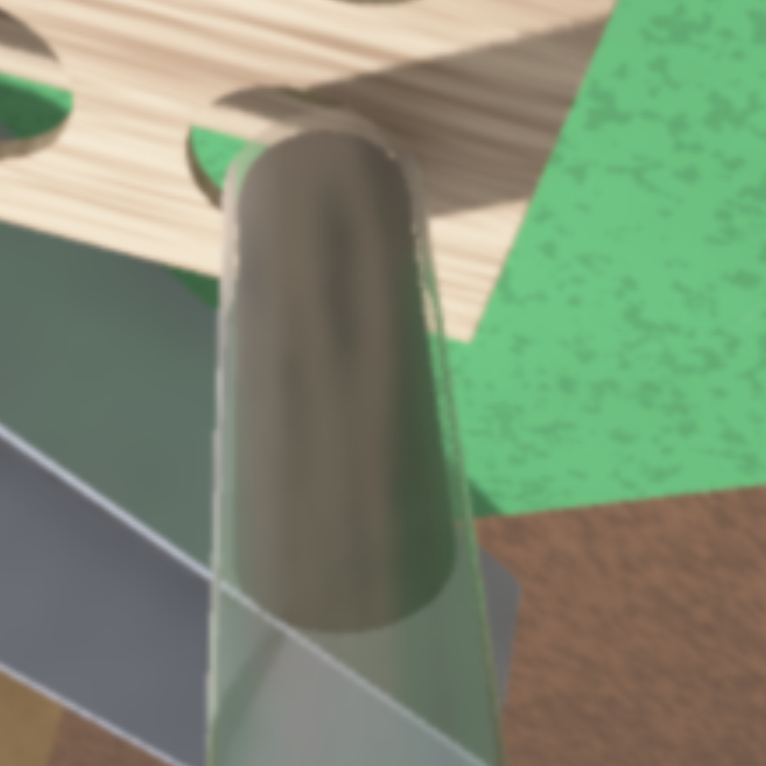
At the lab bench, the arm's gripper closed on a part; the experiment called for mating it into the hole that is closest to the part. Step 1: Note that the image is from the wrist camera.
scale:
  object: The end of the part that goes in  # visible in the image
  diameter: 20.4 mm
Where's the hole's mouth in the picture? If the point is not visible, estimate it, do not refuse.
(291, 168)

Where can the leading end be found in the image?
(324, 193)

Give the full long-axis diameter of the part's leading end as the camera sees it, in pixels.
180

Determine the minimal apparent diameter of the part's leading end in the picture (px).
149

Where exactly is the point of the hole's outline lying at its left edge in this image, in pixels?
(186, 140)

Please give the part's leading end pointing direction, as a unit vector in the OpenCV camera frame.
[-0.09, -0.61, 0.79]

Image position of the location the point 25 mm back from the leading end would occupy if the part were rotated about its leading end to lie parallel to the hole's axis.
(278, 383)

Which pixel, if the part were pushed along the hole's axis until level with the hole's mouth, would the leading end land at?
(332, 158)

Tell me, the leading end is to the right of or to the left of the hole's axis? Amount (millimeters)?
3.9 mm right

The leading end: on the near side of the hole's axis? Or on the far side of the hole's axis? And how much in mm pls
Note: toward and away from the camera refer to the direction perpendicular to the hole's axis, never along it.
2.9 mm to the near side

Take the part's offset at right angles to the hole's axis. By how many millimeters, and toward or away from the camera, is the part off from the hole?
2.9 mm toward the camera.

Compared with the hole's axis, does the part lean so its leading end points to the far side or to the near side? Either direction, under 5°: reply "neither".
Far side

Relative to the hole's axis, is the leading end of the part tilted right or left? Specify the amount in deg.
9° left

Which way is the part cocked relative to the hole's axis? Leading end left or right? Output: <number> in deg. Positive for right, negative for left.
-9

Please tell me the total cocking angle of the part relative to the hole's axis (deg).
16
